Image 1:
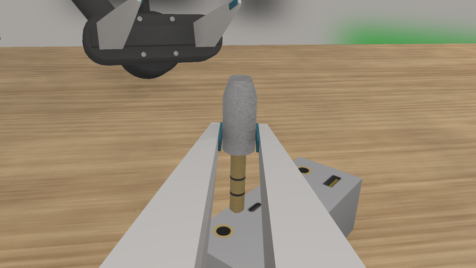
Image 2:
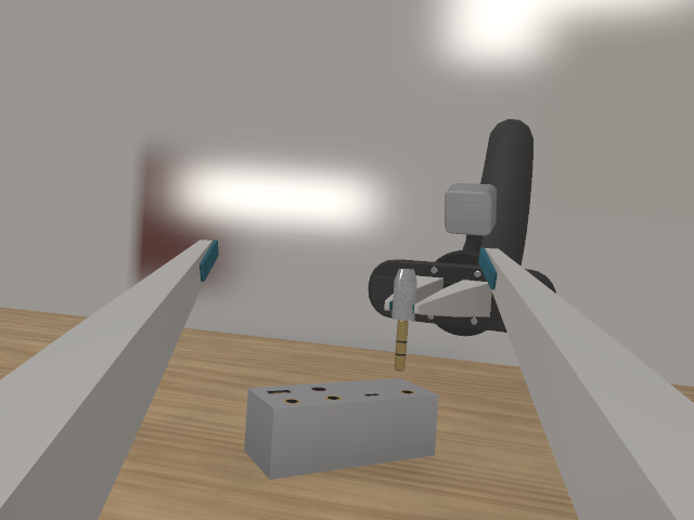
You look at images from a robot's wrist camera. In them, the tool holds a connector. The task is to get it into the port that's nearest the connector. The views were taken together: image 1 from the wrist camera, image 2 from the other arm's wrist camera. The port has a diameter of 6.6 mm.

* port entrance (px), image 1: [223, 231]
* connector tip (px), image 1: [236, 209]
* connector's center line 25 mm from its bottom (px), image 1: [238, 159]
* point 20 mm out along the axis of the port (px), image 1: [223, 193]
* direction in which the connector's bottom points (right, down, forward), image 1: [-0.03, 0.91, 0.41]
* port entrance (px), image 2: [407, 392]
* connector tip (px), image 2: [399, 370]
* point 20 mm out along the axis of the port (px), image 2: [409, 357]
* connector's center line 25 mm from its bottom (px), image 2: [402, 327]
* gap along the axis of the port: 11.9 mm
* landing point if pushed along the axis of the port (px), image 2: [398, 390]
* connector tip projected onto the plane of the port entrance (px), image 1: [236, 231]
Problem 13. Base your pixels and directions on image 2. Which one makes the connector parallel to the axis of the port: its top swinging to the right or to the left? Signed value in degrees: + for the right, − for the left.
0
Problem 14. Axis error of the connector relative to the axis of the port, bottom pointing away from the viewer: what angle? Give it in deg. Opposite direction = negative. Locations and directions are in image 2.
0
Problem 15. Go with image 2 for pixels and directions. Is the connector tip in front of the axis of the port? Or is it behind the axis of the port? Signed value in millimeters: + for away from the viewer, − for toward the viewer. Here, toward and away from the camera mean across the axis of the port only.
2.1
